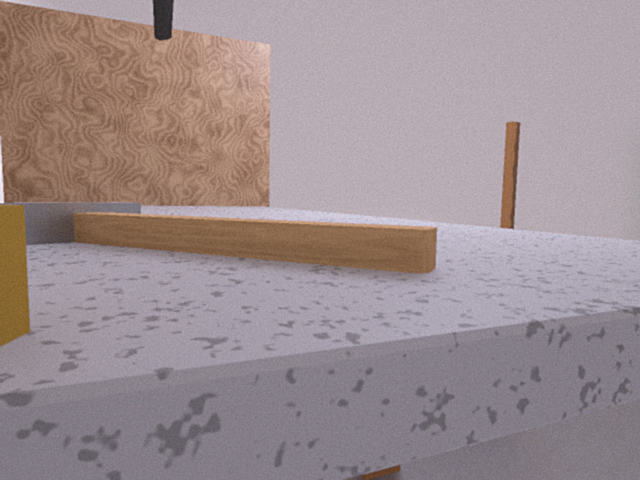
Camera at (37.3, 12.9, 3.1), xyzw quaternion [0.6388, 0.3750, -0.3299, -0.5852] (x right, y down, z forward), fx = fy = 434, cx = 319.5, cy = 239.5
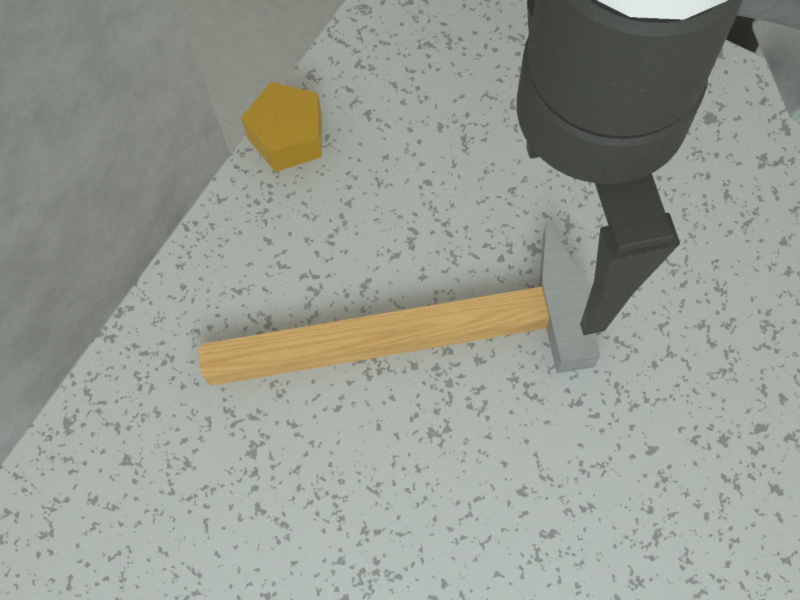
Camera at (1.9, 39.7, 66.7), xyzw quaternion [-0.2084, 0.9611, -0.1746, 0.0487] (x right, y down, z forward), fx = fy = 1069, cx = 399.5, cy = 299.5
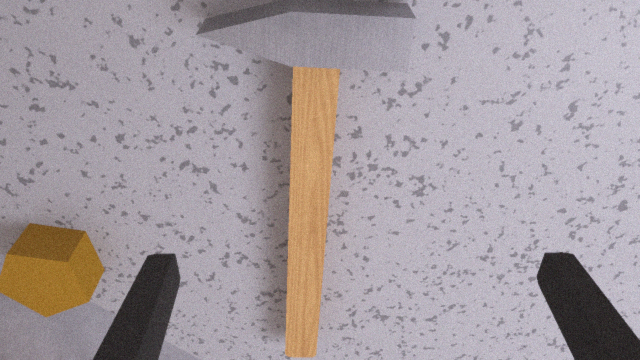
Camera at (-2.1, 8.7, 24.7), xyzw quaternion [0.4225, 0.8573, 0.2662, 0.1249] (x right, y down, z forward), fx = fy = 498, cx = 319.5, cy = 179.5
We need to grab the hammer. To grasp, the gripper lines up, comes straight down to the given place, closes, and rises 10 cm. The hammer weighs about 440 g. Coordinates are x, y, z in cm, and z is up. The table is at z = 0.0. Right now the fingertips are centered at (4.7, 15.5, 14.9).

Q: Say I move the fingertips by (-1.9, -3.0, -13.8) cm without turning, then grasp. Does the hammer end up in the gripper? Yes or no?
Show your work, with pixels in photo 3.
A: Open fingertips: (207, 2) and (419, 2)
Their height above the table: 1.1 cm
Way in: clear.
The fingers overlap it by 1.4 cm from their tips.
They meet a corner or a slope.
That's too steep for friction to hold.
Answer: No
